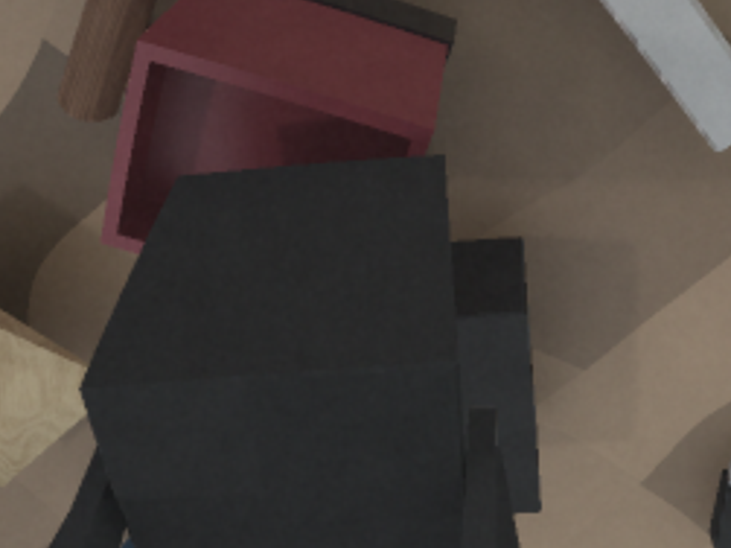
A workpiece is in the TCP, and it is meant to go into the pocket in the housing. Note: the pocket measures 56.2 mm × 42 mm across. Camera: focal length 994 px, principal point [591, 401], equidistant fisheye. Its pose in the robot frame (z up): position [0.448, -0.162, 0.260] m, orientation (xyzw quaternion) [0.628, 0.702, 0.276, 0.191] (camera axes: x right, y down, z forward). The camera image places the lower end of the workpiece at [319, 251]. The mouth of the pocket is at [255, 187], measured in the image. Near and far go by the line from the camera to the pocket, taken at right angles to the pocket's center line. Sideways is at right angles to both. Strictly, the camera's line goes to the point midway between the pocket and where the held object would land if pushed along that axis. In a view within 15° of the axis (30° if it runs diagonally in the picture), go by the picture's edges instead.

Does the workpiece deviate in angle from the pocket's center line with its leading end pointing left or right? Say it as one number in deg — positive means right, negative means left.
-3
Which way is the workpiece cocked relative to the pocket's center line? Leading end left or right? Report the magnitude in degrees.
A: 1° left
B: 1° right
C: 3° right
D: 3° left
D
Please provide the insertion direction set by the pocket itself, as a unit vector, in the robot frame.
[0.00, 0.00, -1.00]
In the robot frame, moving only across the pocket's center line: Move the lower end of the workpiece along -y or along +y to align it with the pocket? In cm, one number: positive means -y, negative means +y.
1.42
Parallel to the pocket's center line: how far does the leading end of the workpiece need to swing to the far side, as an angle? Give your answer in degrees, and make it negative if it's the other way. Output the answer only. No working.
-4
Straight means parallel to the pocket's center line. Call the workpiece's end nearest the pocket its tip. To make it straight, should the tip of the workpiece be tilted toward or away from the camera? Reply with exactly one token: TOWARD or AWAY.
TOWARD
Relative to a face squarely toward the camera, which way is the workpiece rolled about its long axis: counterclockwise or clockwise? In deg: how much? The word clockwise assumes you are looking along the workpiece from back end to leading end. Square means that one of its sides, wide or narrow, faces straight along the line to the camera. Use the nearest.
15° counterclockwise
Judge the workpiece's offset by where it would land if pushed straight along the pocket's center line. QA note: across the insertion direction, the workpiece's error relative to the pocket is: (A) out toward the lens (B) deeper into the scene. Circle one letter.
B
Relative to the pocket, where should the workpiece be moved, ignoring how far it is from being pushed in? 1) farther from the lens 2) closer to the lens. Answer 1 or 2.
2
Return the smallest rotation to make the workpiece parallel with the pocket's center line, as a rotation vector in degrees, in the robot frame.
[4, 2, 0]
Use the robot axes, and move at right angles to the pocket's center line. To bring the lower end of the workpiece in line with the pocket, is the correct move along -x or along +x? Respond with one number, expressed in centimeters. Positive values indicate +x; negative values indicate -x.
-1.32
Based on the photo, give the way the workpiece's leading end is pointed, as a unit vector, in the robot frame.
[0.04, -0.07, -1.00]
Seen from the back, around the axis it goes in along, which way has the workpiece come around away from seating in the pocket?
Counterclockwise
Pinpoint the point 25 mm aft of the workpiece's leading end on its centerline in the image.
[309, 313]
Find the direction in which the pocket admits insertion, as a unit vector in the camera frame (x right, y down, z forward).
[-0.08, -0.63, 0.77]
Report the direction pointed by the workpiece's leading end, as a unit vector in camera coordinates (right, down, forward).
[-0.15, -0.60, 0.79]
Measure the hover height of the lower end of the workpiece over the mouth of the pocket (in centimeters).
0.28
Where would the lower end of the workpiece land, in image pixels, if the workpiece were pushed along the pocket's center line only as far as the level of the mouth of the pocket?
[321, 245]
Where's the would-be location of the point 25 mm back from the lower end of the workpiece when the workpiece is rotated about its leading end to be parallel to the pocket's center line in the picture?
[301, 317]
